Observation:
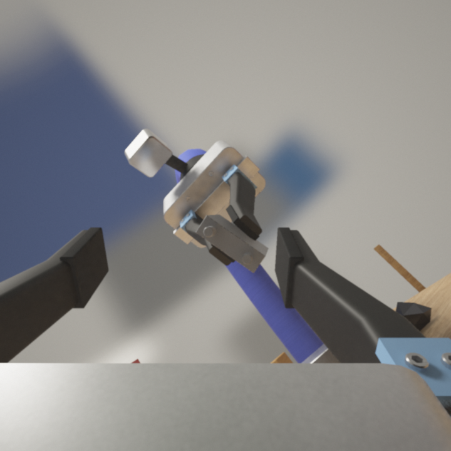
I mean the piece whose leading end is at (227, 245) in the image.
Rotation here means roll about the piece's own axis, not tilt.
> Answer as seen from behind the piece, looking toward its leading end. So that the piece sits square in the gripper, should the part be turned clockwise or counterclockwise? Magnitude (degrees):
Counterclockwise, 11°
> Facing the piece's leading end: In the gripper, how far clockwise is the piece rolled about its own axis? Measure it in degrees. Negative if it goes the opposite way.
-11
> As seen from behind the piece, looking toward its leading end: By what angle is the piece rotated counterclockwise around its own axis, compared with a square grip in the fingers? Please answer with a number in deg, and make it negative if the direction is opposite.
-11
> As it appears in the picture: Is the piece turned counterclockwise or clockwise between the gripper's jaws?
Counterclockwise
